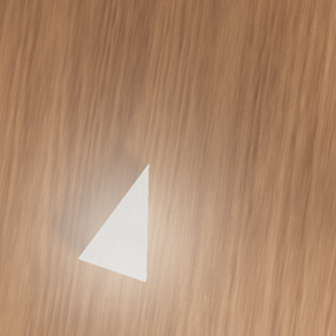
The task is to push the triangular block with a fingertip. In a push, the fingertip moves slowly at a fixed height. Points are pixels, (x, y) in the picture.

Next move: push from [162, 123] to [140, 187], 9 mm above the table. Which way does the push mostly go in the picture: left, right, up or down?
down

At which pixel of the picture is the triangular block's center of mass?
[124, 235]

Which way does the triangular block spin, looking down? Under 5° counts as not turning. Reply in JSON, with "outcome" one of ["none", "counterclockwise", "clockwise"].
{"outcome": "none"}
